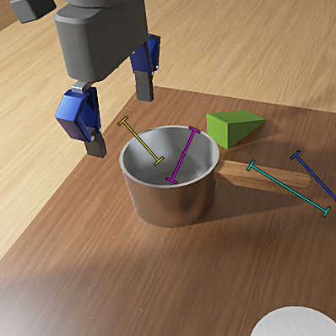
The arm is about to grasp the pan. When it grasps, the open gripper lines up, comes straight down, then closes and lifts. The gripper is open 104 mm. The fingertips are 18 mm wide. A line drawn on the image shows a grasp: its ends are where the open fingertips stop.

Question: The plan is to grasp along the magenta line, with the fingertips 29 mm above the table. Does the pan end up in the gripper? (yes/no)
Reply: yes
